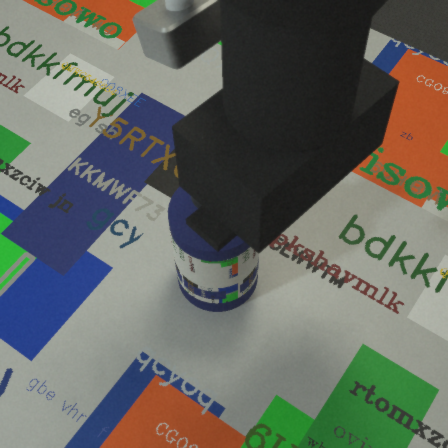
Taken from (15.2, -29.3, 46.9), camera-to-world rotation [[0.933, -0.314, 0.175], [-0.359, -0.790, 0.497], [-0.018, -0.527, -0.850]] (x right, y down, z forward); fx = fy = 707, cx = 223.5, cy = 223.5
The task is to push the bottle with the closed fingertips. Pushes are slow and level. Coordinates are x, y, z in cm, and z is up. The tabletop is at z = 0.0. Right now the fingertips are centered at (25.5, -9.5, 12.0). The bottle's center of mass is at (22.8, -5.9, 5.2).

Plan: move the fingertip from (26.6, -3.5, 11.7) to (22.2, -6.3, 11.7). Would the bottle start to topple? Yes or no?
Yes
